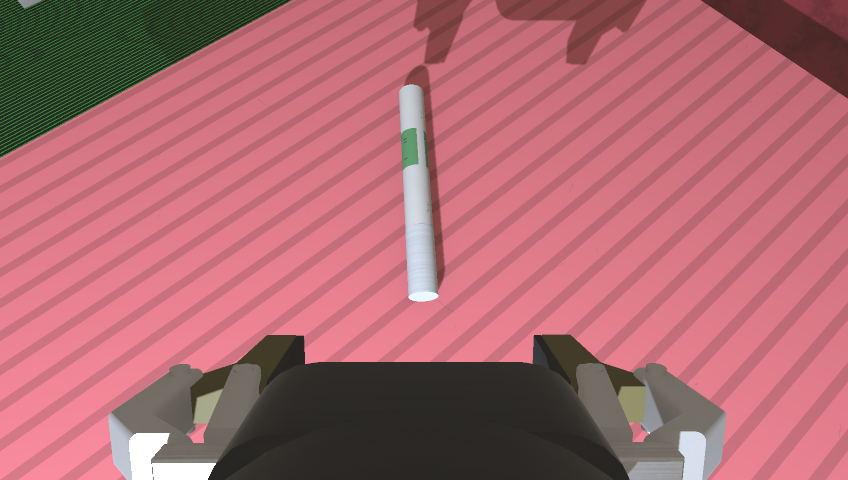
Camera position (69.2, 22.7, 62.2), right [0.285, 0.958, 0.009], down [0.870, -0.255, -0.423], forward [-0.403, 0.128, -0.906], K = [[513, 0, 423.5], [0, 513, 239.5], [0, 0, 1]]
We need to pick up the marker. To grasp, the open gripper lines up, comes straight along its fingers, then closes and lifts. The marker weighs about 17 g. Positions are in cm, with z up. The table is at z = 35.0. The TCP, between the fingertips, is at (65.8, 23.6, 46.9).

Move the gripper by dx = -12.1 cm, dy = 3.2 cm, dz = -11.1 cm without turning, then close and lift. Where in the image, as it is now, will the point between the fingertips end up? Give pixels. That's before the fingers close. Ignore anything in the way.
(414, 183)

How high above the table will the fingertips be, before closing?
0.8 cm

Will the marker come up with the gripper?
Yes.

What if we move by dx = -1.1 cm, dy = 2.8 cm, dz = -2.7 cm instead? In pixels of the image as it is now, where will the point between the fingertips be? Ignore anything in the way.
(486, 315)

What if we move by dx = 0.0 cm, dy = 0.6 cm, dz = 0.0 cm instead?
(438, 343)

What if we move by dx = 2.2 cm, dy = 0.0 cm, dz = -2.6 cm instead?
(438, 431)

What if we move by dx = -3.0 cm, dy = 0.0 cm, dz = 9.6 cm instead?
(363, 18)

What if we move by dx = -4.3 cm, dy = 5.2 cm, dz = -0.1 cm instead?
(527, 188)

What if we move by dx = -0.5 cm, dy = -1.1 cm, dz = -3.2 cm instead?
(386, 365)

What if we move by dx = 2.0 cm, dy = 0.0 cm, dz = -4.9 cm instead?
(434, 431)

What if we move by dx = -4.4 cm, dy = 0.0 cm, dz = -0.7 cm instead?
(383, 232)
